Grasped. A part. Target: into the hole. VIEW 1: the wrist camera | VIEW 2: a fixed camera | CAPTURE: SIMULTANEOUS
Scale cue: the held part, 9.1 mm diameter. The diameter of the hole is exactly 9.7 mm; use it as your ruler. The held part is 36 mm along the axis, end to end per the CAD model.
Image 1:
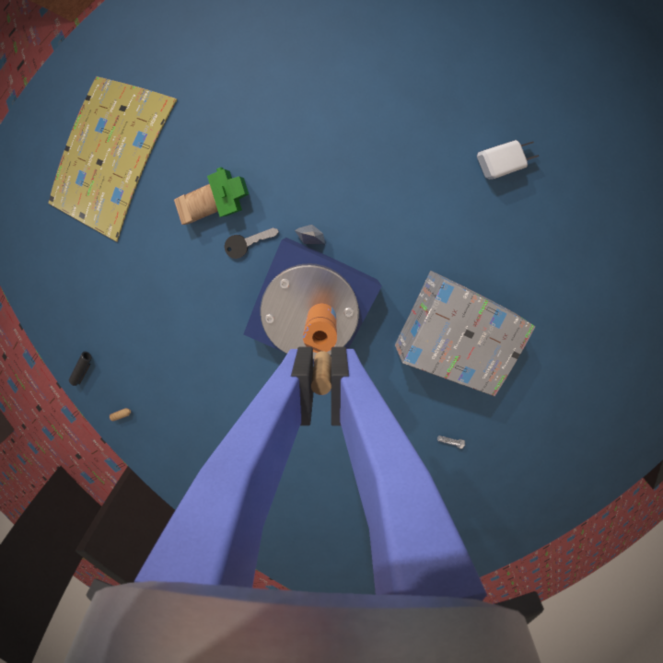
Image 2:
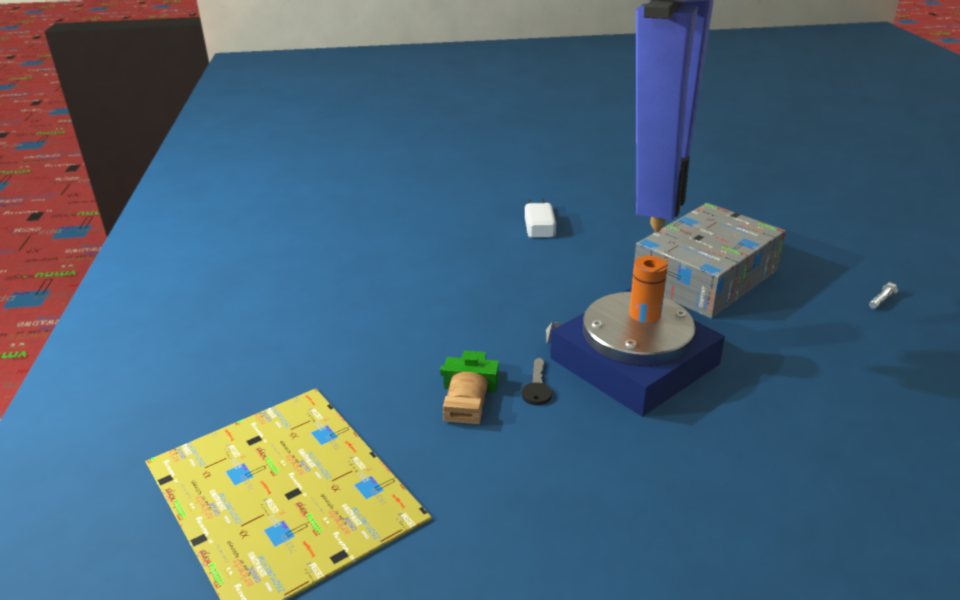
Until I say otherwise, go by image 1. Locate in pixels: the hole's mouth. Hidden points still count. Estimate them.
x=319, y=337

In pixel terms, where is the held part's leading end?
x=323, y=354

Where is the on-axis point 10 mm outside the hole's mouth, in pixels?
x=319, y=344

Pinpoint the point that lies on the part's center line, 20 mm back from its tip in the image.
x=322, y=370

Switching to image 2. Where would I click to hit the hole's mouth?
x=651, y=263

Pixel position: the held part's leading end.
x=657, y=231

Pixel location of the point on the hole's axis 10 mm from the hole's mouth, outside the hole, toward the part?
x=652, y=250

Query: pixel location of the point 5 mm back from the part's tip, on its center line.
x=657, y=224

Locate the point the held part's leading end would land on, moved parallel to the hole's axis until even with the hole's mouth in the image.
x=653, y=262

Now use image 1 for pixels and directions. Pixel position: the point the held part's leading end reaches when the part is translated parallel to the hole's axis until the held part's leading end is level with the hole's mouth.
x=323, y=339

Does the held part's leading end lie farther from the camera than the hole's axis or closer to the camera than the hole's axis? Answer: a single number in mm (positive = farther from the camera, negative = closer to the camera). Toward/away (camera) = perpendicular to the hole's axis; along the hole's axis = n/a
0.7

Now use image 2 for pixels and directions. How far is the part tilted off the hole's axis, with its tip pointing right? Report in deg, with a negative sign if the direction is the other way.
2
